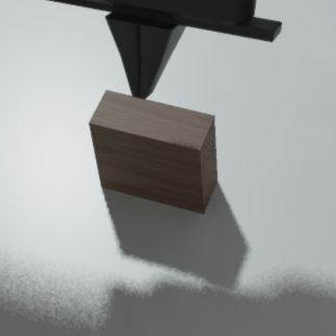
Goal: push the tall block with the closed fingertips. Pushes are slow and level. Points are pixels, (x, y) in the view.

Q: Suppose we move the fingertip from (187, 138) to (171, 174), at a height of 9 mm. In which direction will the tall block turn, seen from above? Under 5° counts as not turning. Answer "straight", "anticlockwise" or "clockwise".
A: clockwise
